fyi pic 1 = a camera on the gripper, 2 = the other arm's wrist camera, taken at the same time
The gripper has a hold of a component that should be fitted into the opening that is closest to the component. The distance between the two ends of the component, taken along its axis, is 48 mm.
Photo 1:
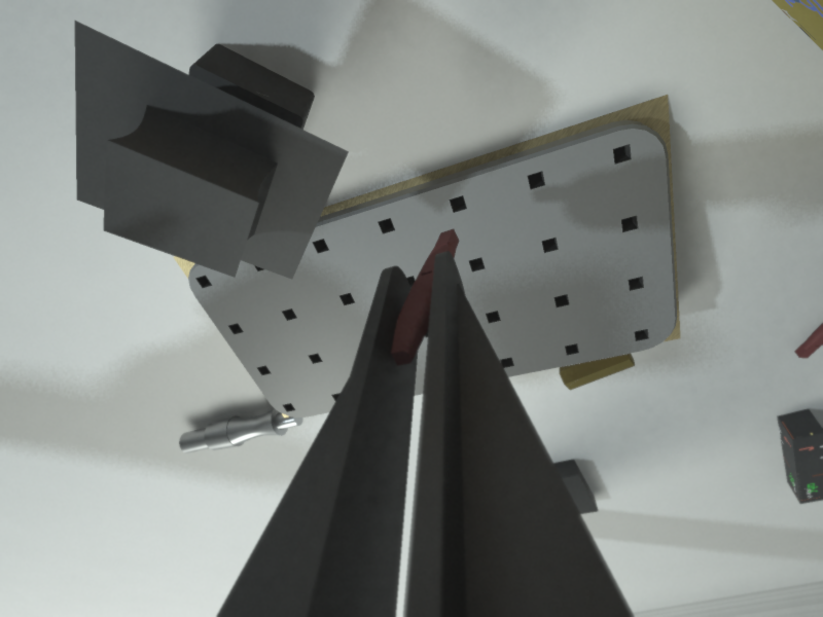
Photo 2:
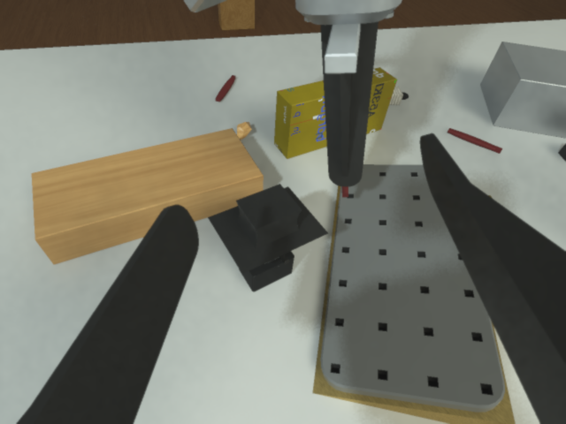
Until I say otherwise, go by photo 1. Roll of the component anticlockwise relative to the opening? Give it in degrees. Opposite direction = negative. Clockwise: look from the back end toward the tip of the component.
7
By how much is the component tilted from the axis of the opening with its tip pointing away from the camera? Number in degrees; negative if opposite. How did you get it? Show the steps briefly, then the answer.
Tip at [450, 236]
30 mm back along its center line: [422, 301]
If it were straight, that would be at [447, 294]
The difference has a component of 8.6 px further from the camera
At about 3.95 px/mm, that's 8.6 / 3.95 = 2.2 mm
Its back end leans asin(2.2 / 30) = 4° that way, so its tip points nearer to the camera
Final answer: -4
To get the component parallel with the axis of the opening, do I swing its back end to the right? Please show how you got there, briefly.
Tip at [450, 236]
30 mm back along its center line: [422, 301]
If it were straight, that would be at [447, 294]
The difference has a component of 25.4 px to the left
At about 4.66 px/mm, that's 25.4 / 4.66 = 5.5 mm
Its back end leans asin(5.5 / 30) = 11° that way, so its tip points to the right
Final answer: Yes
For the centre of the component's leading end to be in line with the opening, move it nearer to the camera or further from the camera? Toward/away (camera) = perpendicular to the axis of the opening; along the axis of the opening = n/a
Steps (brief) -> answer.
Photo 1: tip at [450, 236], opening at [458, 204]
Photo 2: tip at [345, 194], opening at [348, 221]
Let g be the gap along the axis, d the offset away from photo 1's camera, and s the offset to the right in photo 1
s ≈ -2.0 mm
In photo 1 it looks 8.4 mm out along the axis: 0.35 g + 0.94 d + 0.02 s = 8.4
In photo 2 it looks 16.4 mm out along the axis: 0.67 g - 0.29 d + 0.68 s = 16.4
Solving: g = 26.2 mm, d = -0.8 mm
Final answer: Further
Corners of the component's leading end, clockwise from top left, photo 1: [440, 232], [453, 228], [459, 240], [446, 244]
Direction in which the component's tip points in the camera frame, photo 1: [0.27, -0.59, 0.76]
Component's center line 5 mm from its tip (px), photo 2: [345, 190]
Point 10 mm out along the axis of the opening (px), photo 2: [347, 210]
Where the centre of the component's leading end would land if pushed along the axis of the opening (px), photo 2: [346, 222]
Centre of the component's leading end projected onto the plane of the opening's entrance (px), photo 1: [451, 202]
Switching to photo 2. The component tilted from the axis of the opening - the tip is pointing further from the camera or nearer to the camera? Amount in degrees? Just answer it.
11 degrees further
